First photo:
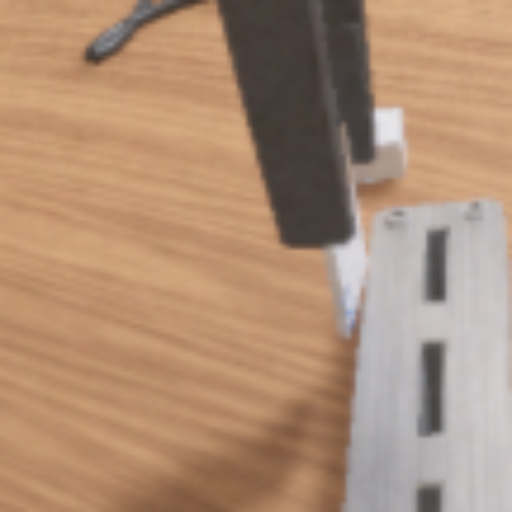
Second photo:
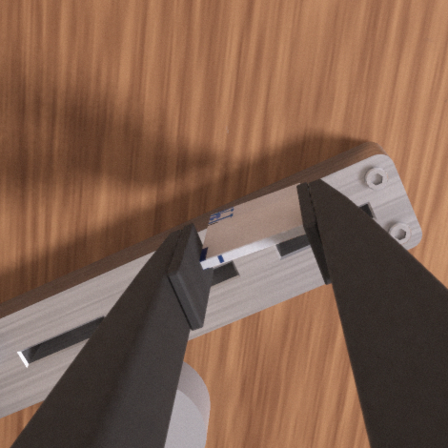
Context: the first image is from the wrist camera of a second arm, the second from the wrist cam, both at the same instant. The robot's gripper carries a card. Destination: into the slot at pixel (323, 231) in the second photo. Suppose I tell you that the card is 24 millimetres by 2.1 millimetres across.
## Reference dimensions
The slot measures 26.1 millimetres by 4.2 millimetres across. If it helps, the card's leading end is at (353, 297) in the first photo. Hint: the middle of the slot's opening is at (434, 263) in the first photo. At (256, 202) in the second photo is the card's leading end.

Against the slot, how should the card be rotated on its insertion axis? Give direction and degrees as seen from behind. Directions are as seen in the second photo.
Anticlockwise 4°
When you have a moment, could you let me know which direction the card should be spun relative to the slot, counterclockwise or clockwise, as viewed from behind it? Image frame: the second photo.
Counterclockwise
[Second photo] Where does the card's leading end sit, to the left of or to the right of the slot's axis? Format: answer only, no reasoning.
left
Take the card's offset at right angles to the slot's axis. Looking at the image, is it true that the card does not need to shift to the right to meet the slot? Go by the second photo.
No
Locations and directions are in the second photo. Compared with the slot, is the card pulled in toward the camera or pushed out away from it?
Pulled in
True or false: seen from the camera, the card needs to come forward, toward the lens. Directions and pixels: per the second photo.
False
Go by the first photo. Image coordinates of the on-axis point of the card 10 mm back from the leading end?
(345, 253)
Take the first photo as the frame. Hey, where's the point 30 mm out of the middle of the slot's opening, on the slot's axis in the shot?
(417, 128)
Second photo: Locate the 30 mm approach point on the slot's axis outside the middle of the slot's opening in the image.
(335, 277)
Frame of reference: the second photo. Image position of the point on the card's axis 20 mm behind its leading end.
(255, 228)
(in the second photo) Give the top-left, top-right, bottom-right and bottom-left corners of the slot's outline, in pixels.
(274, 244), (367, 204), (373, 218), (281, 257)
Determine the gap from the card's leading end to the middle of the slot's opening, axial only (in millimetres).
2 mm
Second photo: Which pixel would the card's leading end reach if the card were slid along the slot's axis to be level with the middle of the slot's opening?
(256, 200)
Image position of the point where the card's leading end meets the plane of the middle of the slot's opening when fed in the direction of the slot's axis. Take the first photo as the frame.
(355, 306)
